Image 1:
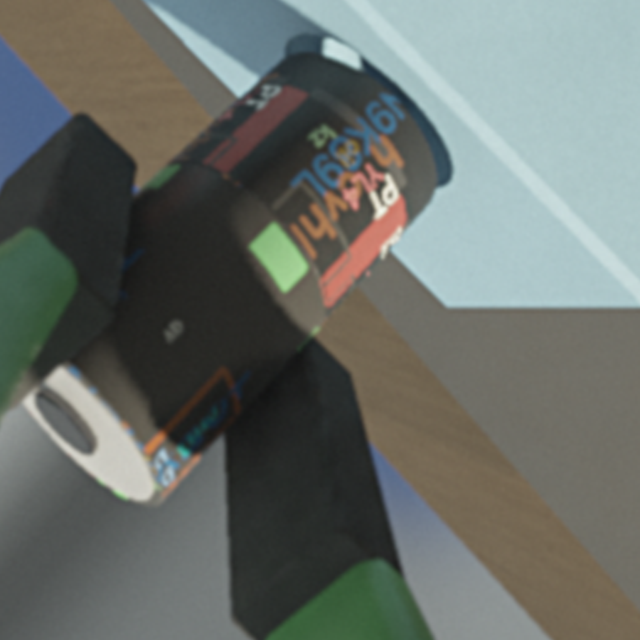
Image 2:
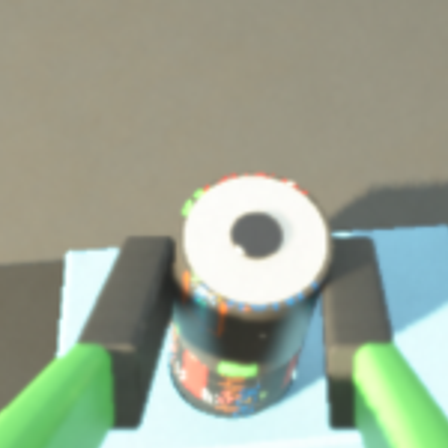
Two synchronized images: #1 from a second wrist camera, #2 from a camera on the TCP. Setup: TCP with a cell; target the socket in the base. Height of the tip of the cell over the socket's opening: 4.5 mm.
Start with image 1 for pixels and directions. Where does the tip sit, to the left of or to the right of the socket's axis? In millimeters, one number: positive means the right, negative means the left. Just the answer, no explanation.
0
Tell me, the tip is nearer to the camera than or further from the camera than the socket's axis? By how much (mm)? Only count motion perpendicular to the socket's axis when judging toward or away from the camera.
nearer, 2 mm
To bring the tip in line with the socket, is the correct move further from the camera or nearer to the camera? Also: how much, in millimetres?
further, 2 mm
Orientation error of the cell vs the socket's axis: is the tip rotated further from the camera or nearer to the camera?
further
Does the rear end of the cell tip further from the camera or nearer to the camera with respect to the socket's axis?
nearer
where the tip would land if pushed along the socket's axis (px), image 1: (373,110)
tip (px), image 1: (350,135)
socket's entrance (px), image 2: (233,359)
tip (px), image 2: (233,356)
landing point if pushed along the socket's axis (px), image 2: (233,369)
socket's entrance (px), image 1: (366,113)
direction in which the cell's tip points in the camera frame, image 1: [0.66, -0.59, 0.47]
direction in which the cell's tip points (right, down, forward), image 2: [-0.13, 0.62, 0.77]
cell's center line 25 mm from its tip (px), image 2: (243,303)
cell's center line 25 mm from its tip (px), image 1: (222,264)
